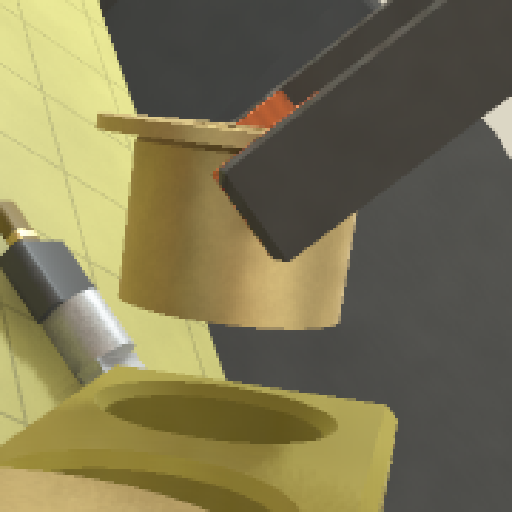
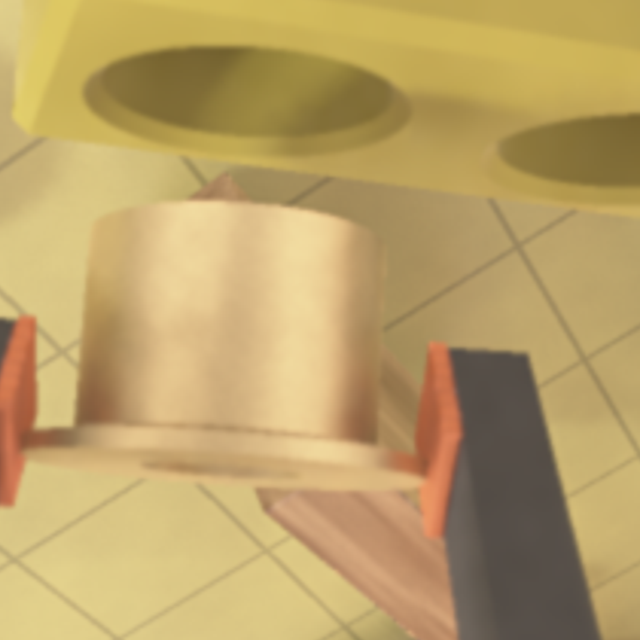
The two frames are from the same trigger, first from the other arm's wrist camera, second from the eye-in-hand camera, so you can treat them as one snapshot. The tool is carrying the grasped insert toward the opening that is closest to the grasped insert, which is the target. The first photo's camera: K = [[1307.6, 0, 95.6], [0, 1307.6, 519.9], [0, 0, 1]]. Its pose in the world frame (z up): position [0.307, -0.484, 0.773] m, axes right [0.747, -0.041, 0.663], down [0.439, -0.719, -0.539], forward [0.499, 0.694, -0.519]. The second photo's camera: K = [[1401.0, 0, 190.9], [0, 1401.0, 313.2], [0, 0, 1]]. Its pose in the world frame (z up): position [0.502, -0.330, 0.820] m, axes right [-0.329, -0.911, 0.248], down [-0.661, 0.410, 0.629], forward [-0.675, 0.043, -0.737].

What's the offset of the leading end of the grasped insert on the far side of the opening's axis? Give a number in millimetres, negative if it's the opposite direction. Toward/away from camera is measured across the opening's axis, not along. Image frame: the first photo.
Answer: 0.0
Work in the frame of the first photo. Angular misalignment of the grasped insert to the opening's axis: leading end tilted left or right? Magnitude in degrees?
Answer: 0 deg
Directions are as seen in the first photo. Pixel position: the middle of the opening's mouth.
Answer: (215, 409)
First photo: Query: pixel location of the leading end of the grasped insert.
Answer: (228, 307)
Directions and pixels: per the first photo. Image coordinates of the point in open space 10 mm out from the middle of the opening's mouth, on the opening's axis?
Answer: (223, 343)
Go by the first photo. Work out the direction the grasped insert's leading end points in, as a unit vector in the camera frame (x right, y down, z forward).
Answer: [-0.10, 0.94, 0.31]
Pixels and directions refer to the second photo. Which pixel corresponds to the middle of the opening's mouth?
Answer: (246, 107)
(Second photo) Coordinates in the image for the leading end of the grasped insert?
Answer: (237, 241)
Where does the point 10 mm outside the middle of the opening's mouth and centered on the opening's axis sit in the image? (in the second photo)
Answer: (240, 194)
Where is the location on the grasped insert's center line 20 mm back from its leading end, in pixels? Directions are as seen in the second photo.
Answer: (225, 425)
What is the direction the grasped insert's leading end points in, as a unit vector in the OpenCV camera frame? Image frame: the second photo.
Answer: [0.07, -0.98, 0.19]
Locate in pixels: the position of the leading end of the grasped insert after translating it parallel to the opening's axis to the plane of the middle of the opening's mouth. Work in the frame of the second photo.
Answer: (246, 107)
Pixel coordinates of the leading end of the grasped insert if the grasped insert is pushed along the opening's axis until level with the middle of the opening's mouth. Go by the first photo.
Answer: (215, 409)
